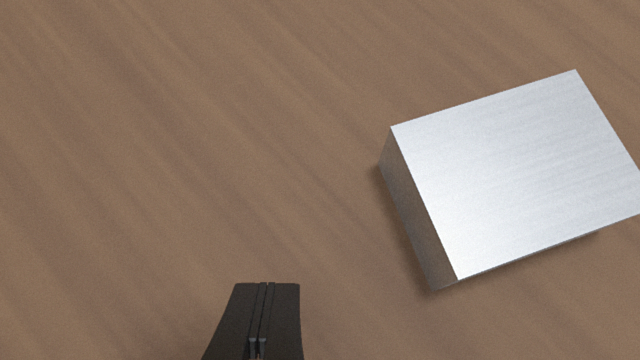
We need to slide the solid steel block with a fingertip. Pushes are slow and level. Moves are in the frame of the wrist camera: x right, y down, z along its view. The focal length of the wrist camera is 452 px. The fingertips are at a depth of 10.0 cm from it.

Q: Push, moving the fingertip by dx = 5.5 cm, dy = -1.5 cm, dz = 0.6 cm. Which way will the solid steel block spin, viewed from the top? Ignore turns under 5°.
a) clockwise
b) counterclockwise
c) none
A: b
